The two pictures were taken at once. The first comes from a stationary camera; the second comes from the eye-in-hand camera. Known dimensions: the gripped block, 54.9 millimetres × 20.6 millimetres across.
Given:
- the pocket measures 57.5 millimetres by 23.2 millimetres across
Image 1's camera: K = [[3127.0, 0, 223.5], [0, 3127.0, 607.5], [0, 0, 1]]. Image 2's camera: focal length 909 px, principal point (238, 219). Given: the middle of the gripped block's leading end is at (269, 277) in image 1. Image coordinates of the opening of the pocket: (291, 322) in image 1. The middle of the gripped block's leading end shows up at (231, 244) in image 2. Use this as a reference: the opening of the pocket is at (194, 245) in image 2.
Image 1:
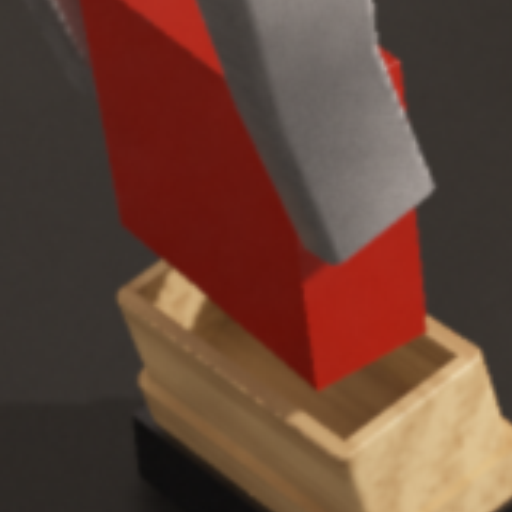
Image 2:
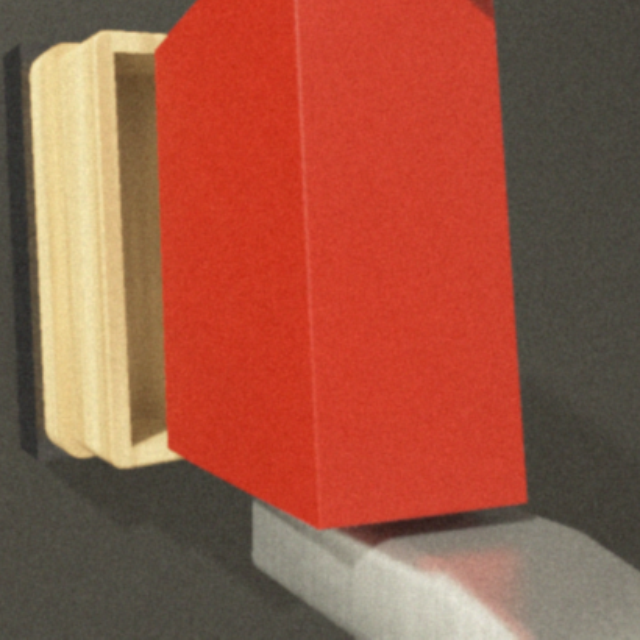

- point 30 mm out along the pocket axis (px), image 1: (240, 179)
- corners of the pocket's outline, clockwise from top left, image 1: (135, 291), (243, 213), (459, 355), (344, 442)
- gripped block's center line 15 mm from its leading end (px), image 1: (258, 201)
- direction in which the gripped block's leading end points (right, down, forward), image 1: [0.12, 0.70, 0.70]
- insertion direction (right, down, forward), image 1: [0.28, 0.66, 0.69]
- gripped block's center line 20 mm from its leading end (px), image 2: (284, 231)
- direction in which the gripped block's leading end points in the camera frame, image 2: [-0.33, 0.10, 0.94]
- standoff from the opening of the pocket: 10.5 mm
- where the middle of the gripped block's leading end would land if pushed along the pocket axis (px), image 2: (199, 244)
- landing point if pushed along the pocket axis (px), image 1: (287, 325)

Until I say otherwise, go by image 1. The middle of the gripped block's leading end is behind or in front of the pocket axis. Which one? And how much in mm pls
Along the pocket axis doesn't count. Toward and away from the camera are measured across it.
in front, 0.4 mm

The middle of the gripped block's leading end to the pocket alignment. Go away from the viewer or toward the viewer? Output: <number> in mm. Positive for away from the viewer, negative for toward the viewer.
0.4

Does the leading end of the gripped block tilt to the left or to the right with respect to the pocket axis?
left

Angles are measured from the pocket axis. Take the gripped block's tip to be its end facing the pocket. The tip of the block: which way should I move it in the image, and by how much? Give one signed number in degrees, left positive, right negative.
-9°

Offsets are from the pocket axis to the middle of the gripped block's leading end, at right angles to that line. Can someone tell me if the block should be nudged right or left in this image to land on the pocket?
It should be nudged right.

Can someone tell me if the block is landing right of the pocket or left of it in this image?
It's landing left of it.

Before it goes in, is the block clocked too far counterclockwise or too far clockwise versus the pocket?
clockwise

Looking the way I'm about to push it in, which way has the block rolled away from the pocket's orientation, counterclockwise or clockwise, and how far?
Clockwise, 2°.

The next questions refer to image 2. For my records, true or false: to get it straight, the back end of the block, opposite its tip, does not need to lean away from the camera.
False

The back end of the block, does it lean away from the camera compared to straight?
No
